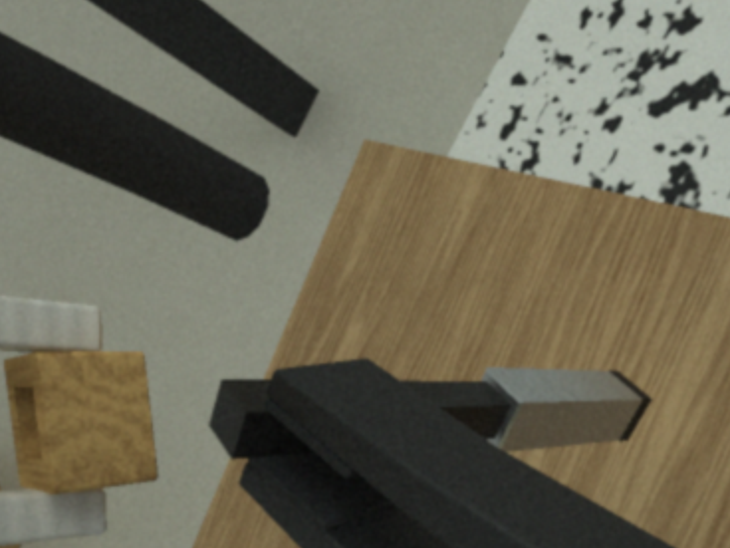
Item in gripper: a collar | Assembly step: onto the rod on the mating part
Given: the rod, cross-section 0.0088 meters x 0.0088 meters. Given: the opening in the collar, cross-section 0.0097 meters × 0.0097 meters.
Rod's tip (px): x=226, y=419
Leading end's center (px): x=129, y=416
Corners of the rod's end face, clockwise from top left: x=221, y=378, x=245, y=412, x=231, y=459, x=208, y=425
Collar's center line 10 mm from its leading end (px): x=44, y=422
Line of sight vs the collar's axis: 73 degrees
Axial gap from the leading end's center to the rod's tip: 12.0 mm
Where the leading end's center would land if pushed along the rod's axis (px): x=215, y=414

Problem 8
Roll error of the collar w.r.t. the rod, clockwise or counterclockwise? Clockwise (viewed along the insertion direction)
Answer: Counterclockwise

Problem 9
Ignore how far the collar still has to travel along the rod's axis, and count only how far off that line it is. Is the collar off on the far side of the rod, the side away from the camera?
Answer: Yes

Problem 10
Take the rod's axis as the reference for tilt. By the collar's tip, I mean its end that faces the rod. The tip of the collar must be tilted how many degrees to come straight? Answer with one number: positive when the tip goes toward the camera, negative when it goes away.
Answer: -2°

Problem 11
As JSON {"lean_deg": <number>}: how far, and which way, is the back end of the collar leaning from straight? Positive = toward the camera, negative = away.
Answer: {"lean_deg": -2}

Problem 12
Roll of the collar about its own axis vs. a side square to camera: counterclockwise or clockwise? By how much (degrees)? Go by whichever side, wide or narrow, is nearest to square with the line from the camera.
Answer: 1 degree clockwise
